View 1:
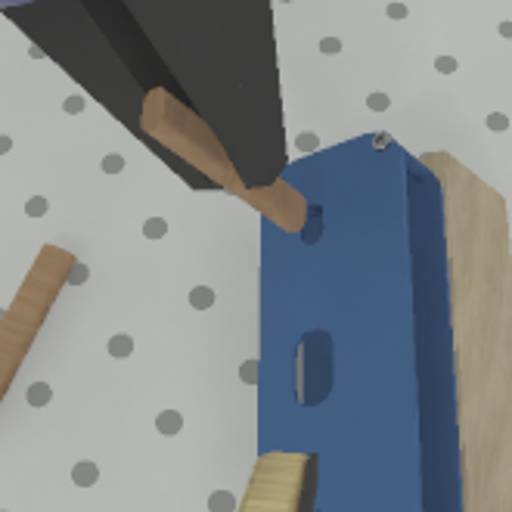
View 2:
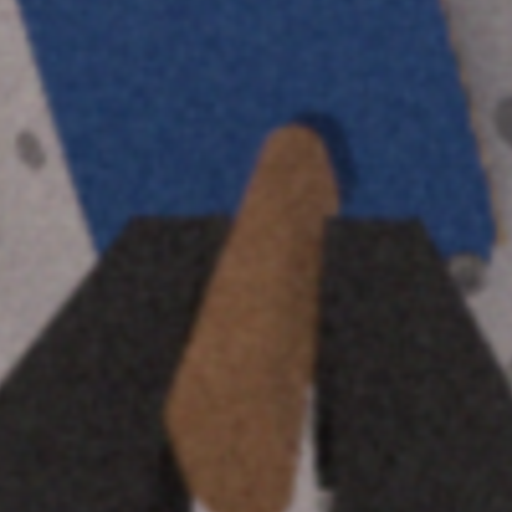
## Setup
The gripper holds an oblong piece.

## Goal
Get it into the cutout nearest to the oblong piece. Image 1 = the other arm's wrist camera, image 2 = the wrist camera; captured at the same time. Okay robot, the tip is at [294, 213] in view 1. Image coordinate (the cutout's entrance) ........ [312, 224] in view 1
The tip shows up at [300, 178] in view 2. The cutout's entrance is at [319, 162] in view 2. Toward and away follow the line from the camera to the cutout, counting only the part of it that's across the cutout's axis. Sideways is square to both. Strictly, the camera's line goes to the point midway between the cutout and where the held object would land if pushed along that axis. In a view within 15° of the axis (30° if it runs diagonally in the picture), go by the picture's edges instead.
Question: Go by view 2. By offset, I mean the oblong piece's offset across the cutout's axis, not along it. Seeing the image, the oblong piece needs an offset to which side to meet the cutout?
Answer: The right

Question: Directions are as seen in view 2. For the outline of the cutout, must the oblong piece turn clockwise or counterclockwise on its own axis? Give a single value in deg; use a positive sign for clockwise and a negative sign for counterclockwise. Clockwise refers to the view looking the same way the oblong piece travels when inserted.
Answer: 0

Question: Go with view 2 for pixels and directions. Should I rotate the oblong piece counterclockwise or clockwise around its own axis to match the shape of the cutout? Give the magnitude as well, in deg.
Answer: 0°

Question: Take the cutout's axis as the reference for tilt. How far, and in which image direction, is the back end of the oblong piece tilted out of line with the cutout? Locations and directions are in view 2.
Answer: 2° to the left

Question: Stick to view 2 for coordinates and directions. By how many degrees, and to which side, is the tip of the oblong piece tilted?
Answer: 2° to the right

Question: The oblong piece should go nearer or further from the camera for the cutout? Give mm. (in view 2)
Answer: Further, 1.0 mm.

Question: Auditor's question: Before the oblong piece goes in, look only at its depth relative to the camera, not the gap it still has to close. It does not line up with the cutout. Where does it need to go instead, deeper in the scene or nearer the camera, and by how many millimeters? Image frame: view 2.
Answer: Deeper in the scene, 1.0 mm

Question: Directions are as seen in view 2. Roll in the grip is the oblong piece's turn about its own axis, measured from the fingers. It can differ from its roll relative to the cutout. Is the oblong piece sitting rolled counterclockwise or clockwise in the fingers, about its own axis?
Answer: counterclockwise
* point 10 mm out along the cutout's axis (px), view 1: [291, 210]
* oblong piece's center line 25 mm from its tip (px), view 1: [240, 173]
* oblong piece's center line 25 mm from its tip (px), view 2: [279, 261]
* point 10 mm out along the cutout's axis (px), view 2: [318, 187]
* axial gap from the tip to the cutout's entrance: 10.4 mm
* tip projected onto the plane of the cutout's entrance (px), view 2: [303, 152]
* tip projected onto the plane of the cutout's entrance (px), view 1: [316, 228]

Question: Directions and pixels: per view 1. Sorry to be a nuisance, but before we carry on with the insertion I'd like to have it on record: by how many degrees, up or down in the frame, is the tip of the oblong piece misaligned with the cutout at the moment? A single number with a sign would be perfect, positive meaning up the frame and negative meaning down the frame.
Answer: -2°

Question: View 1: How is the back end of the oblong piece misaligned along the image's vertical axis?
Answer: Tilted up
